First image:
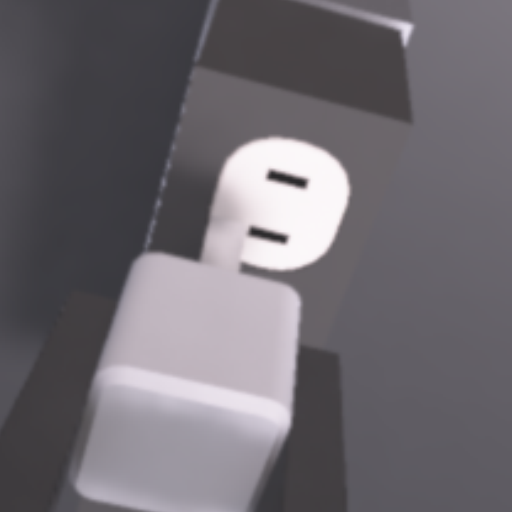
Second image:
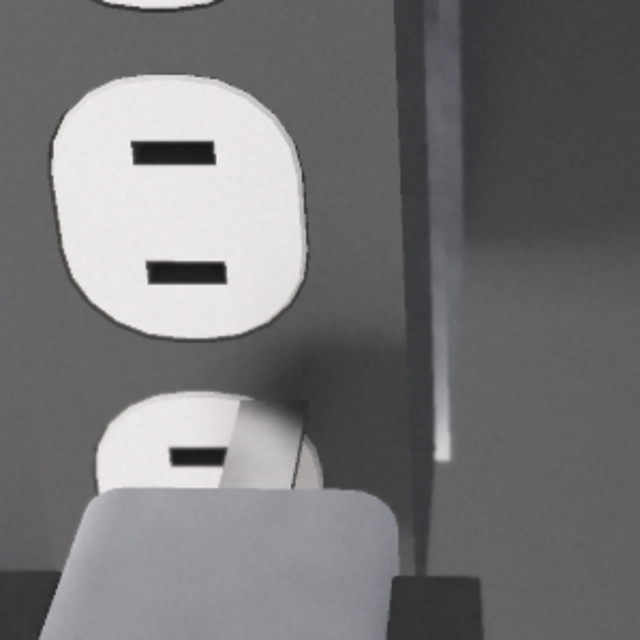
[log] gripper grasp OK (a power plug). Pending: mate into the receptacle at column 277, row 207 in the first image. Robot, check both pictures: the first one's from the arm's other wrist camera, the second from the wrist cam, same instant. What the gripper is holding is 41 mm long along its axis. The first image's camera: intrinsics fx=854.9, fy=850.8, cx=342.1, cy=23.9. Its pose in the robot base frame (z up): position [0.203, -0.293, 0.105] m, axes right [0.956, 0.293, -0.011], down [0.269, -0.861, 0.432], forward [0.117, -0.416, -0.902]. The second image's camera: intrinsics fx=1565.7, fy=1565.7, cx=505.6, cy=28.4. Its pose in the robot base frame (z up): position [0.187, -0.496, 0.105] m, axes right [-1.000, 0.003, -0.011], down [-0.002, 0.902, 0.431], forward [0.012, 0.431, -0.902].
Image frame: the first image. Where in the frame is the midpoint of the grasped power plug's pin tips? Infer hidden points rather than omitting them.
[219, 249]
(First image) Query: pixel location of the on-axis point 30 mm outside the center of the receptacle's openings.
[261, 339]
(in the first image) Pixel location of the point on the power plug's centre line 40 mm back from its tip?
[176, 452]
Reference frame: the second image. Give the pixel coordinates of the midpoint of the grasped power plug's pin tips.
[278, 457]
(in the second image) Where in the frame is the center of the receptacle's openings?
[212, 506]
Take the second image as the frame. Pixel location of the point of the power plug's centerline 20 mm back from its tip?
[244, 619]
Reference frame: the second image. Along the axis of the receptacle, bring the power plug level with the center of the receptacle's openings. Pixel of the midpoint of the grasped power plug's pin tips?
[283, 434]
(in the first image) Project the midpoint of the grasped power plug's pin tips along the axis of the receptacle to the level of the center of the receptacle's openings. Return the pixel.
[222, 237]
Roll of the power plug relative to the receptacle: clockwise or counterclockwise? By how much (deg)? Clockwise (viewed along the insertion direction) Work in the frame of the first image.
Clockwise, 1°
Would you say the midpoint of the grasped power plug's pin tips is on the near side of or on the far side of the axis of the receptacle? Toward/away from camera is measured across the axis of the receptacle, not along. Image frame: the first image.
Far side
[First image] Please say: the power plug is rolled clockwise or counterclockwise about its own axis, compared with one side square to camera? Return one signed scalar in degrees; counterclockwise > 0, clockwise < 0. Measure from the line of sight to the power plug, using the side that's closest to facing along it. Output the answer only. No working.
-5
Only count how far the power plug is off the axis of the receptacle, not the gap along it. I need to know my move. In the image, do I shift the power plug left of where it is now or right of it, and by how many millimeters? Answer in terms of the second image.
Left of it, 5.2 mm
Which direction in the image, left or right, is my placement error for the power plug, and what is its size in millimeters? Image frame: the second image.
Right, 5.2 mm
